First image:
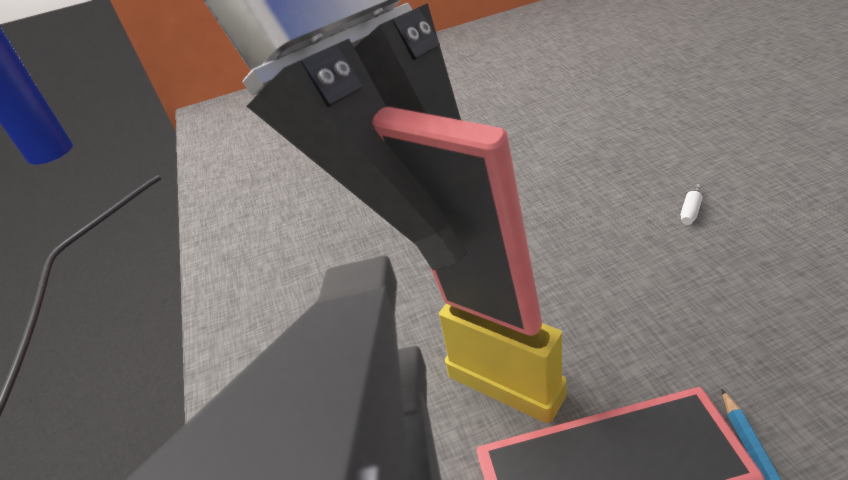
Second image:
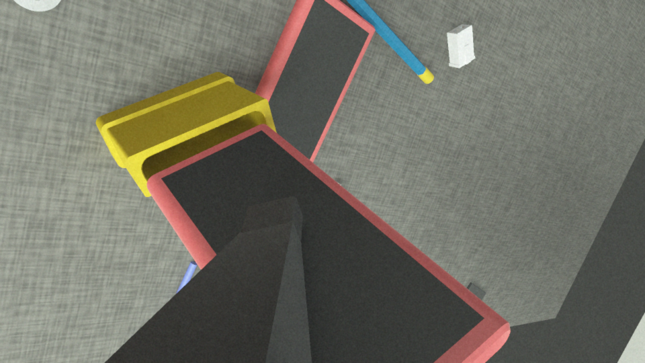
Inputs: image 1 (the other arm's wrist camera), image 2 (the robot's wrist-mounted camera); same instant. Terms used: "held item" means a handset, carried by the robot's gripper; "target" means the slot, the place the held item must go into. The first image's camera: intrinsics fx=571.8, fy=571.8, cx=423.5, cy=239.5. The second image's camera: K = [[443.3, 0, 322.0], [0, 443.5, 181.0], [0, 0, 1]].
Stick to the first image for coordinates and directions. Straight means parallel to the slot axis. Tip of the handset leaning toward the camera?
No
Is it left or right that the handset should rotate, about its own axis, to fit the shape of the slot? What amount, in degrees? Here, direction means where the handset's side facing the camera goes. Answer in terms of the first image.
0.9° left
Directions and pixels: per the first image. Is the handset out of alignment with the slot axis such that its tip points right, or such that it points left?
Right
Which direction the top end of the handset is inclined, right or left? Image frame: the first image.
It is inclined to the left.
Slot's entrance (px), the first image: x=497, y=322
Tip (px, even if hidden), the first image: x=490, y=311
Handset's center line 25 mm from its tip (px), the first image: x=481, y=281
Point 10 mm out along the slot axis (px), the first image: x=496, y=308
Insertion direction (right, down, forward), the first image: [0.16, 0.75, 0.64]
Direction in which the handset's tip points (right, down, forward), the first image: [0.25, 0.63, 0.73]
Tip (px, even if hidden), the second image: x=211, y=157
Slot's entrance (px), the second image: x=208, y=146
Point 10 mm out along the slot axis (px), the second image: x=218, y=154
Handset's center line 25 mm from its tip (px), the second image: x=242, y=191
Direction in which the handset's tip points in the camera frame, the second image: [-0.59, -0.50, 0.63]
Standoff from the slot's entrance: 8 mm
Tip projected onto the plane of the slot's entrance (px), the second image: x=204, y=151
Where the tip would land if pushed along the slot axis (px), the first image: x=492, y=322
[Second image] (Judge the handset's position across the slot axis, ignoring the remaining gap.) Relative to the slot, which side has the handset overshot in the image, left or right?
Left
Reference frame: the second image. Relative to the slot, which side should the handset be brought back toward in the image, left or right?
Right
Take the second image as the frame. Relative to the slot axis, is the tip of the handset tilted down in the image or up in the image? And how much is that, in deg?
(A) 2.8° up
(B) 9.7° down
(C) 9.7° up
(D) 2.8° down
C
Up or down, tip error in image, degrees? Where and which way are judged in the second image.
Up 9.7°
